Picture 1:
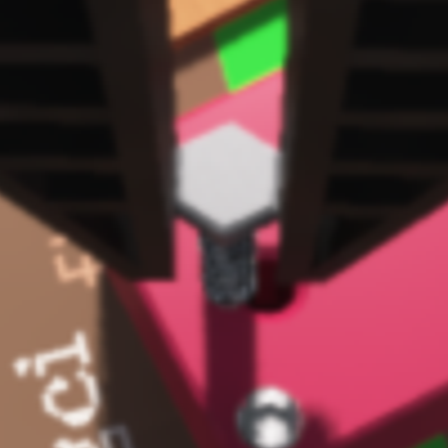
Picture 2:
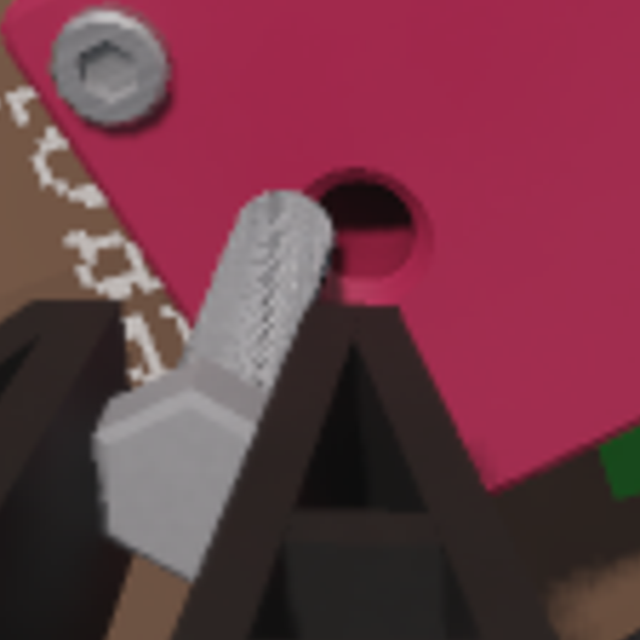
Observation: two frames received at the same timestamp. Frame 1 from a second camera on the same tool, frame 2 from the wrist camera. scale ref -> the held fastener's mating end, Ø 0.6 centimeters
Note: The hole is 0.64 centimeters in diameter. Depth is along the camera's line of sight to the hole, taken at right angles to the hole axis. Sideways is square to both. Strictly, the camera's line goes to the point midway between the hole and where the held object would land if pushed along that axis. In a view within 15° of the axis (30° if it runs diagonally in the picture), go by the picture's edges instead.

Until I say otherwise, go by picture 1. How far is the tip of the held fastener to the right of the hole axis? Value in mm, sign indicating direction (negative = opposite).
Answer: -4.4
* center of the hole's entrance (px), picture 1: [268, 283]
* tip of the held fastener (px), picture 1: [227, 280]
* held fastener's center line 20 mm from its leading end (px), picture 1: [227, 224]
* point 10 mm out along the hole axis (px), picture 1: [270, 256]
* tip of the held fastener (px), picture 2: [285, 235]
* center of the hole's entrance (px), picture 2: [360, 238]
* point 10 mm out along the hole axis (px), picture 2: [340, 303]
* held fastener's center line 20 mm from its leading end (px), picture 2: [235, 373]
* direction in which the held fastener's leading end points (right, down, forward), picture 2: [-0.03, -0.45, 0.89]
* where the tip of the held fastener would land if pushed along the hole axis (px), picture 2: [286, 234]
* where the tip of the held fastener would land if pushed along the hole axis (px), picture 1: [227, 281]
